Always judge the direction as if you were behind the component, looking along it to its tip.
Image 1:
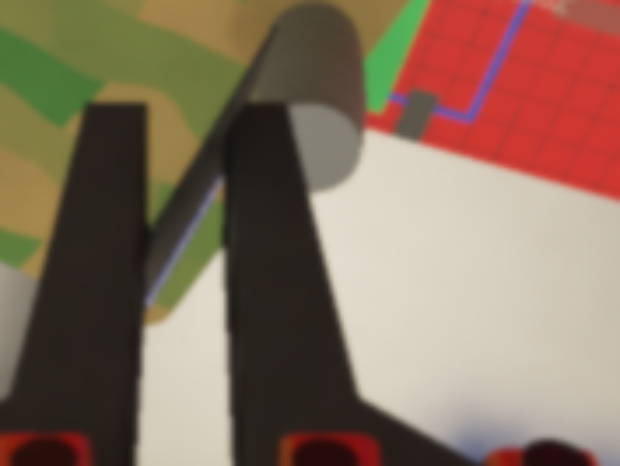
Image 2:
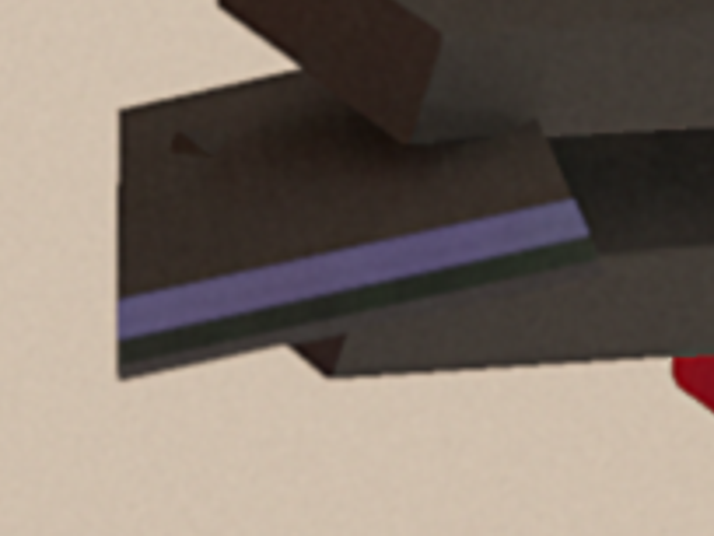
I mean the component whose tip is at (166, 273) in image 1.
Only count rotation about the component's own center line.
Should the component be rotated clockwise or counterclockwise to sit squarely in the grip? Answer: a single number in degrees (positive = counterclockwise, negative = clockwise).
29
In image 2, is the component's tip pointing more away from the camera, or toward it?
toward
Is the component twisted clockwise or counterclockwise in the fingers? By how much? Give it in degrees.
clockwise, 29°
